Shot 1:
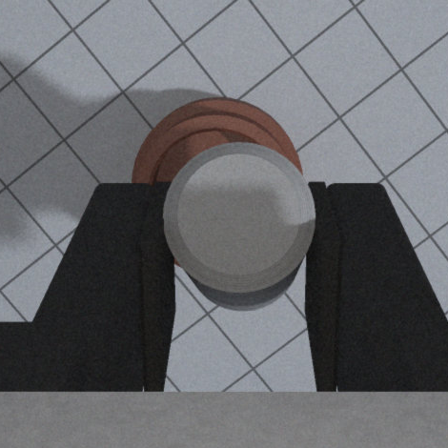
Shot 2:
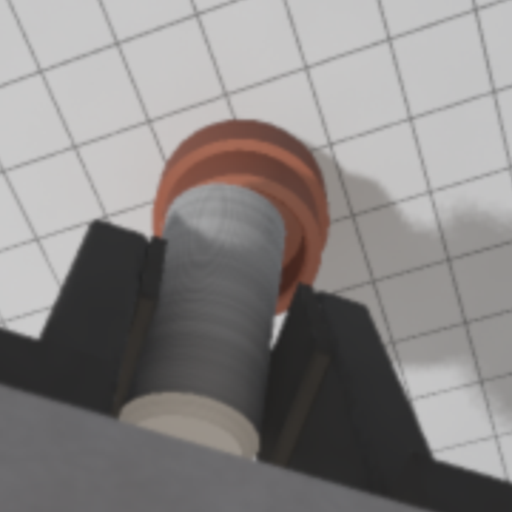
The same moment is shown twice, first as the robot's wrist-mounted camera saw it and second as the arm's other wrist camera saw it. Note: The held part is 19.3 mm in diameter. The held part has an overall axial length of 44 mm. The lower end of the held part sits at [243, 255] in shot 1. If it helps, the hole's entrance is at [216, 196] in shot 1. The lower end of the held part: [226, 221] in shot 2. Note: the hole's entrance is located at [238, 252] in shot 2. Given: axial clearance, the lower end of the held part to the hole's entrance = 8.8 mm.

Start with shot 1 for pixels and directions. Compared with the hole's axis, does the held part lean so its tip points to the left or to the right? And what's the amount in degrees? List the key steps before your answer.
Tip at [243, 255]
30 mm back along its center line: [240, 230]
If it were straight, that would be at [243, 302]
The difference has a component of 3.4 px to the left
At about 7.17 px/mm, that's 3.4 / 7.17 = 0.5 mm
Its rear end leans asin(0.5 / 30) = 1° that way, so its tip points to the right
Answer: 1° right
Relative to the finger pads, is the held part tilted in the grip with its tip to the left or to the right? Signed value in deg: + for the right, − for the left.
+1
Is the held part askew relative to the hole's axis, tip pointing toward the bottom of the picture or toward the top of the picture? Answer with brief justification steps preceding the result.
Tip at [243, 255]
30 mm back along its center line: [240, 230]
If it were straight, that would be at [243, 302]
The difference has a component of 69.2 px toward the top of the picture
At about 6.98 px/mm, that's 69.2 / 6.98 = 9.9 mm
Its rear end leans asin(9.9 / 30) = 19° that way, so its tip points toward the bottom of the picture
Answer: Down
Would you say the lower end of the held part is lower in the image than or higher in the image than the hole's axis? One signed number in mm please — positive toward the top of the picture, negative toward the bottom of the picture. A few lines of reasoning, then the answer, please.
Tip at [243, 255], hole at [216, 196]
Gap along the axis ≈ 8.8 mm
Pushed straight in, it lands at [243, 245]
Its miss has a component of 48.3 px toward the bottom of the picture
Scale that way ≈ 5.47 px/mm
Offset = 48.3 / 5.47 = 8.8 mm
Answer: -8.8
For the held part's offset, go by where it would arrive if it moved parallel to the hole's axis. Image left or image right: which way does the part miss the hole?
Image right
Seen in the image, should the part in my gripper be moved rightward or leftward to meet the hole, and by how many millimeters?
Leftward, 4.8 mm
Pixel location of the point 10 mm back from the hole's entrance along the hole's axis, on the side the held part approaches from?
[214, 205]
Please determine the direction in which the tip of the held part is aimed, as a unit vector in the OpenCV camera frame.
[0.02, 0.14, 0.99]
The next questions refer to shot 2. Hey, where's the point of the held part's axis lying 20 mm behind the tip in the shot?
[209, 313]
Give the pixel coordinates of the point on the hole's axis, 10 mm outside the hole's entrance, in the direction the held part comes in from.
[237, 279]
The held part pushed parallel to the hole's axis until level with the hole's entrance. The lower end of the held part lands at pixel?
[228, 200]
